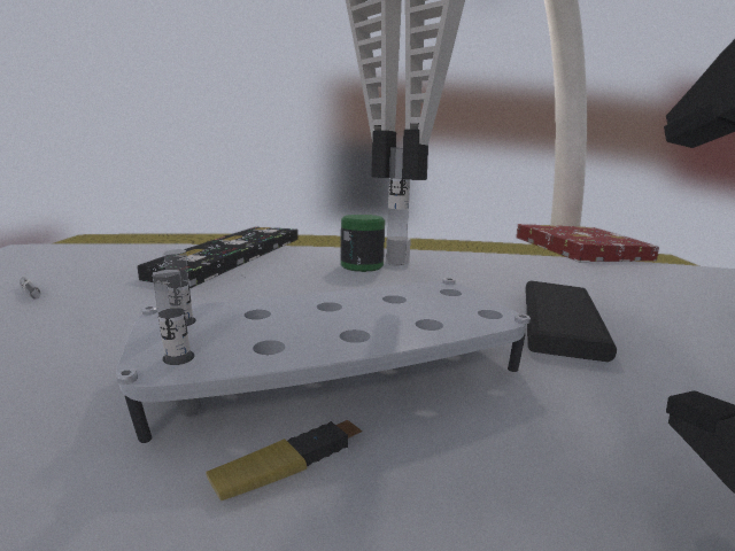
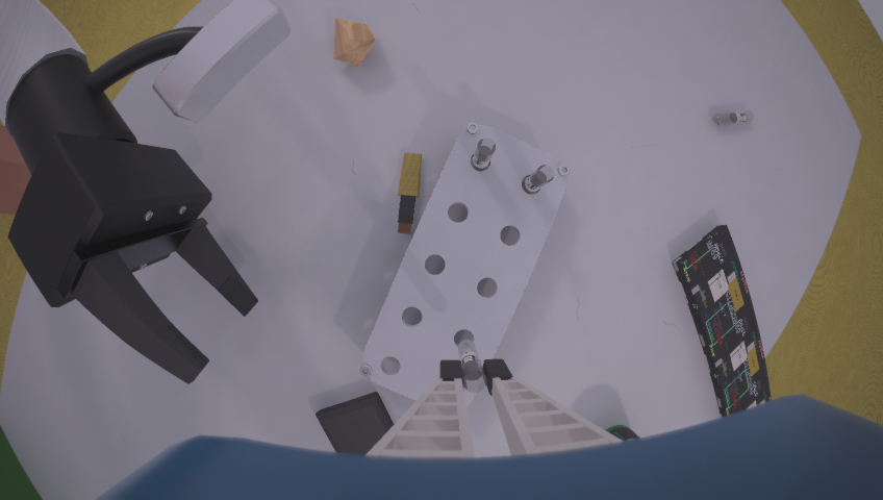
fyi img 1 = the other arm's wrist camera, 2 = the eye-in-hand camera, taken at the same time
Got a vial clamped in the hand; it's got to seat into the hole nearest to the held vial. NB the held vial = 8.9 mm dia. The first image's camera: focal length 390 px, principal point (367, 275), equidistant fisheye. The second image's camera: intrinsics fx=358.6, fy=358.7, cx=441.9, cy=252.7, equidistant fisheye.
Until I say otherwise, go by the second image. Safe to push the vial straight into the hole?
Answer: Yes. It's lined up and straight, so push it straight in.
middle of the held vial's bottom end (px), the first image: (395, 265)
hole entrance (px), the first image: (394, 299)
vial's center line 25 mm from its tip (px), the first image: (398, 210)
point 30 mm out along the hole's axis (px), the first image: (397, 234)
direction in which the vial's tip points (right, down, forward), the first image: [-0.03, 0.96, 0.28]
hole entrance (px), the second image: (464, 339)
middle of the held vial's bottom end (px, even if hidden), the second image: (466, 346)
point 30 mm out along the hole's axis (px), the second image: (467, 354)
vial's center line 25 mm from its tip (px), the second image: (469, 360)
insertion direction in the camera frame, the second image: [0.00, 0.00, 1.00]
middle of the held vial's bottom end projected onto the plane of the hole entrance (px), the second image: (464, 338)
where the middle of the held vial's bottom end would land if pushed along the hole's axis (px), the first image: (393, 299)

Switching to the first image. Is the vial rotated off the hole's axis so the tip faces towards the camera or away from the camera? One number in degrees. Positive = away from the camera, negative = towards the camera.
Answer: 0

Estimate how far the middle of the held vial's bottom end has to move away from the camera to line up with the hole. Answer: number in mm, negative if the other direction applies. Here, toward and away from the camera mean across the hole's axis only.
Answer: 0
